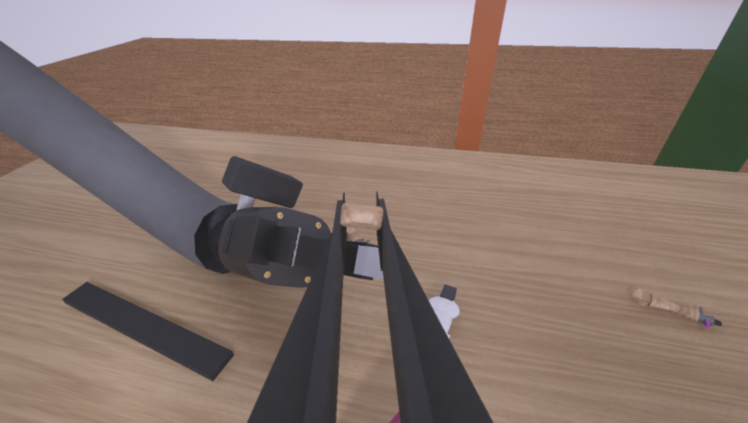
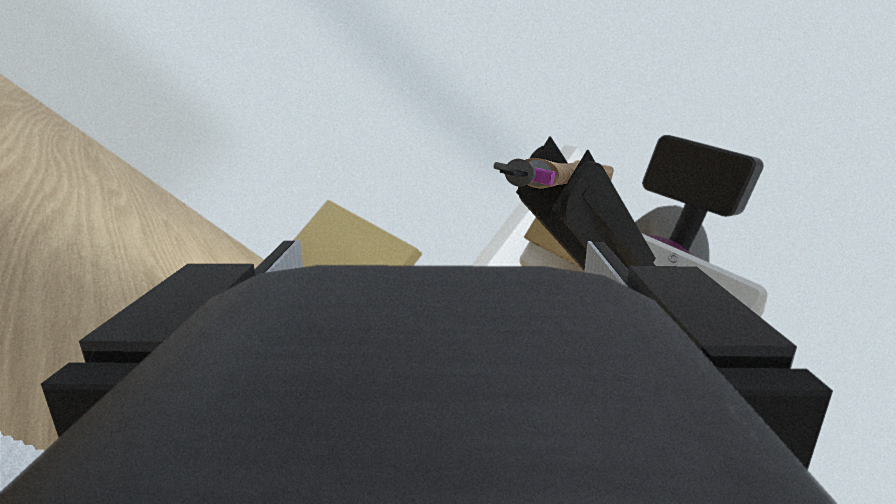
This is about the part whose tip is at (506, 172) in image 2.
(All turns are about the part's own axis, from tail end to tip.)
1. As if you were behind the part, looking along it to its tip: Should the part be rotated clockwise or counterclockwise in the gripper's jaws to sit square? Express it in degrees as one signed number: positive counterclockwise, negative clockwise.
9
